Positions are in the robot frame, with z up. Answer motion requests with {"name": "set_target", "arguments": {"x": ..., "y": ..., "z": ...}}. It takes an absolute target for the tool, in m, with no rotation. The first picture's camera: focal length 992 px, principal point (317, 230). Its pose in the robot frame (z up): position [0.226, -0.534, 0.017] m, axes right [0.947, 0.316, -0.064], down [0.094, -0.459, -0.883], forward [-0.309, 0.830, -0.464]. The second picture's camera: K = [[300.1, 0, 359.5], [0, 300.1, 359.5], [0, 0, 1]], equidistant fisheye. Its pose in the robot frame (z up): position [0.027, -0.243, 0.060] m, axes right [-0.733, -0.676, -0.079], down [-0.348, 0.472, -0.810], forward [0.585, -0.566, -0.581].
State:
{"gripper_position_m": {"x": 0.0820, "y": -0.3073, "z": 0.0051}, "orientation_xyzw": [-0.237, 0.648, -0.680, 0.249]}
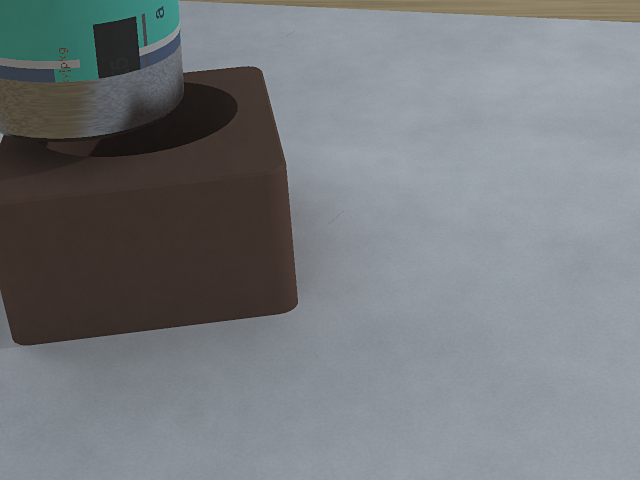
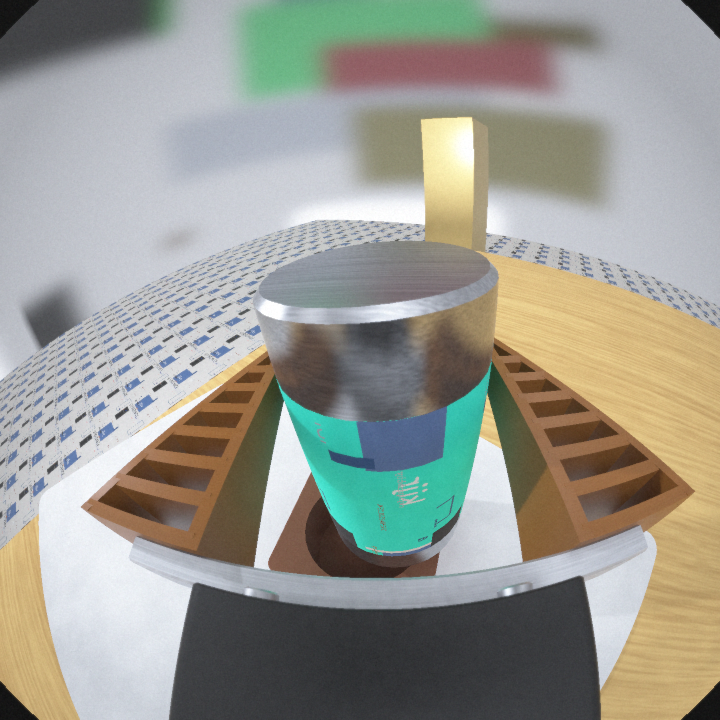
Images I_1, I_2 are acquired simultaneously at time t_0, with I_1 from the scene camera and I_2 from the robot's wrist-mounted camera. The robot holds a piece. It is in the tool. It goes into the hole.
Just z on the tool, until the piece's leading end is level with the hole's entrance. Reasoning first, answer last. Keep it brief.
Now at {"x": 0.0820, "y": -0.3073, "z": 0.0051}
Move by {"x": 0.0000, "y": 0.0000, "z": -0.0094}
x: 0.0820 + 0.0000 = 0.0820
y: -0.3073 + 0.0000 = -0.3073
z: 0.0051 - 0.0094 = -0.0043
Answer: {"name": "set_target", "arguments": {"x": 0.0820, "y": -0.3073, "z": -0.0043}}

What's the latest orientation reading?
[-0.237, 0.648, -0.680, 0.249]
